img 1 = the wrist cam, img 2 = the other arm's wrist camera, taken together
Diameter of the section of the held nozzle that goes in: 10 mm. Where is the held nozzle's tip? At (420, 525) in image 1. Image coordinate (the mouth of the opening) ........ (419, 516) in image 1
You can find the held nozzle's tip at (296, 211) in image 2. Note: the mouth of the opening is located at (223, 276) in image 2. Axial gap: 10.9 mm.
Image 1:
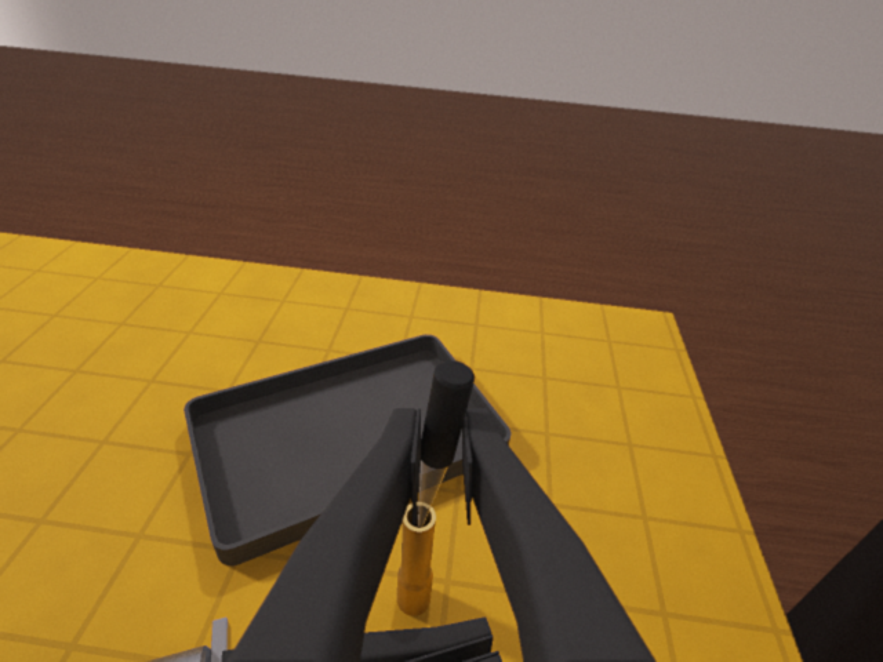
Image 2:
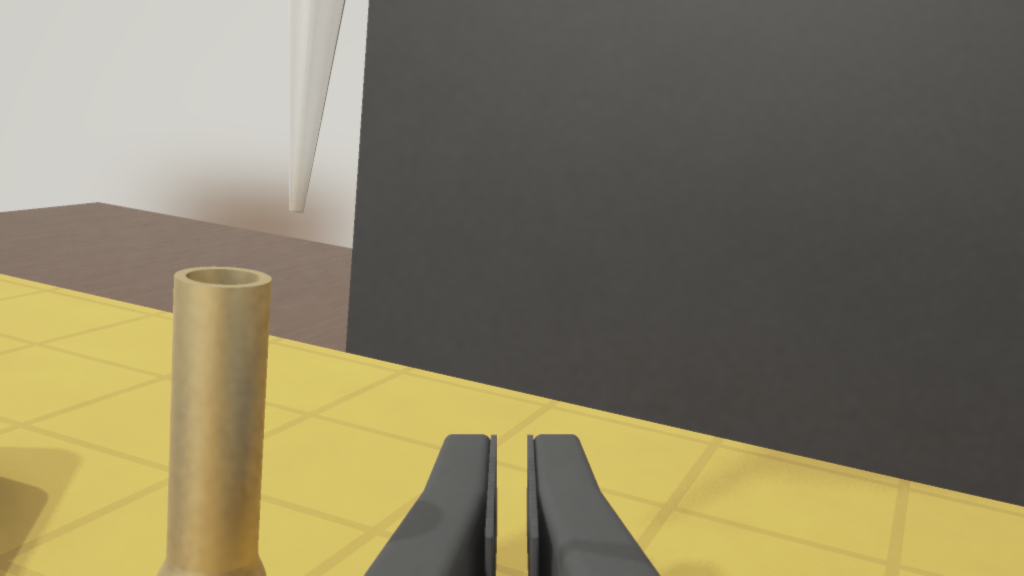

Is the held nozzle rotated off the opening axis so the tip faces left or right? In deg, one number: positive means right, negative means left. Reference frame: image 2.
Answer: -3
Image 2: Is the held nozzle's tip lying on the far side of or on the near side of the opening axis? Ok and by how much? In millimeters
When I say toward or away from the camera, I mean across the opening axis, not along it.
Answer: 5.1 mm to the near side
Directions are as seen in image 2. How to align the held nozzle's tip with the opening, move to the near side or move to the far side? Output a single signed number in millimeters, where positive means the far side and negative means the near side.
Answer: 5.1
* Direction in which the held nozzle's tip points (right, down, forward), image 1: [-0.15, 0.77, 0.62]
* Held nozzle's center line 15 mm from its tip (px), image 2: (306, 103)
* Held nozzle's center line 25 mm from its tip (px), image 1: (429, 486)
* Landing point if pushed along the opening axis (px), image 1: (419, 540)
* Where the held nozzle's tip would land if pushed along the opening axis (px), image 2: (292, 287)
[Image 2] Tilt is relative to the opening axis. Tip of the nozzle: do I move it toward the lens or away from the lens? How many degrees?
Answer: Away from the lens, 4°
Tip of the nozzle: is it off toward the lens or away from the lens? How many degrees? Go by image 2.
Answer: Toward the lens, 4°
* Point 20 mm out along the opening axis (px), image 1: (421, 487)
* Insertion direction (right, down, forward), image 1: [-0.06, 0.78, 0.62]
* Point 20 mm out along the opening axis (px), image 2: (229, 137)
